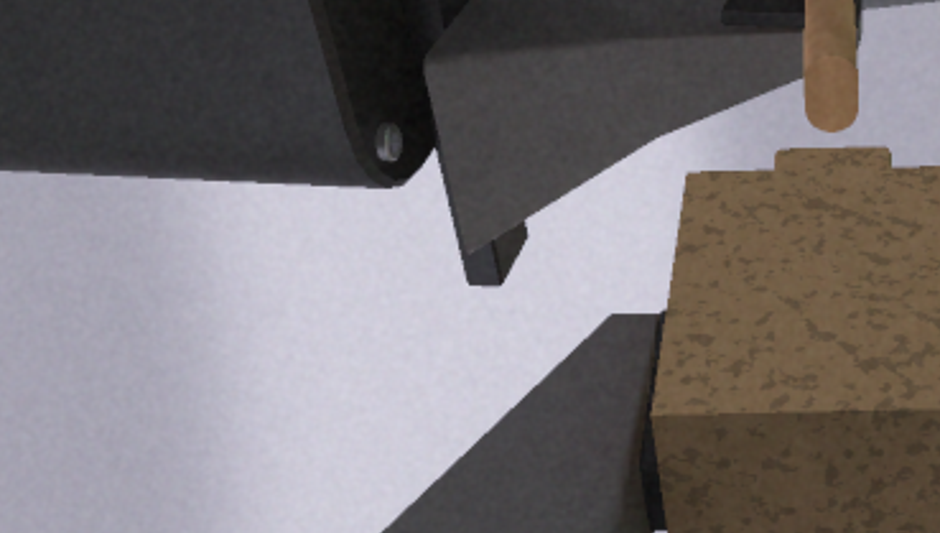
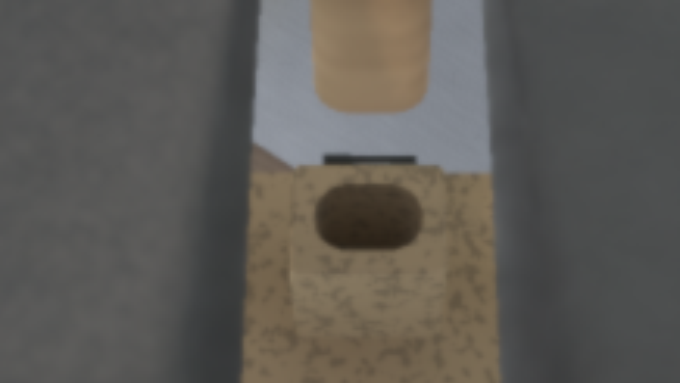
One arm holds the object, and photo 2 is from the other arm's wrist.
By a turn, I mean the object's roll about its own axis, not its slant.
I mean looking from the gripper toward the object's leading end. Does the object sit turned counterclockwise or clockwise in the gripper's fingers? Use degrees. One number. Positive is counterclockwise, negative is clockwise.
0.0
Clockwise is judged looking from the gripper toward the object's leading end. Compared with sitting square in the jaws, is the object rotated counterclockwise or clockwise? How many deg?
0.0 degrees
